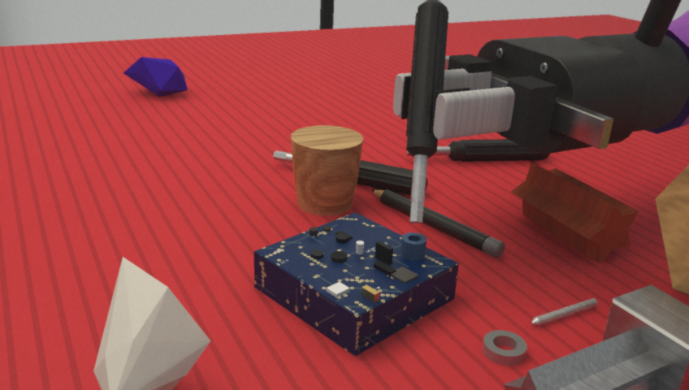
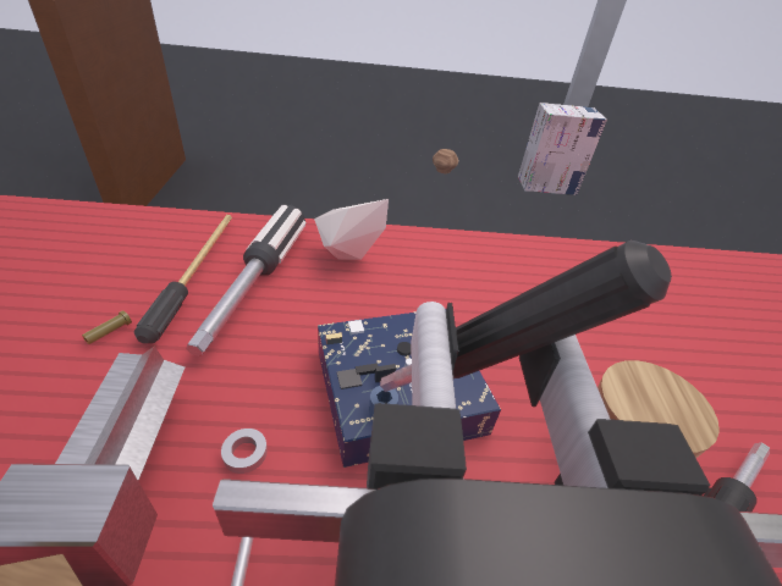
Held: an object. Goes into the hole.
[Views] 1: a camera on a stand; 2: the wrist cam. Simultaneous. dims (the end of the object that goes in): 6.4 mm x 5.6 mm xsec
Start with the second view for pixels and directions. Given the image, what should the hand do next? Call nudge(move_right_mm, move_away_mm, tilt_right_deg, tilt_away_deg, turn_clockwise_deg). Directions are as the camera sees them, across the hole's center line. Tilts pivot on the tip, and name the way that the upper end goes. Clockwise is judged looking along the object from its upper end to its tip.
nudge(0.0, 0.0, -30, 18, -17)
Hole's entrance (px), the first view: [414, 238]
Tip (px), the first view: [415, 223]
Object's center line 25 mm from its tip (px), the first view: [419, 170]
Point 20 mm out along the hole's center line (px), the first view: [418, 199]
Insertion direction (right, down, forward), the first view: [-0.04, 0.91, 0.42]
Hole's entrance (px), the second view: [384, 396]
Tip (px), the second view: [386, 384]
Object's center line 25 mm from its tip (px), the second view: [423, 368]
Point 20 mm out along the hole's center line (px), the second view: [388, 364]
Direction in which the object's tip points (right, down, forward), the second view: [-0.54, 0.39, 0.74]
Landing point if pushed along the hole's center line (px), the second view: [384, 396]
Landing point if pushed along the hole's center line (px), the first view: [414, 238]

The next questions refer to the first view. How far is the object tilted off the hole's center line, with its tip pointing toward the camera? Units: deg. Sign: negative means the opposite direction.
35
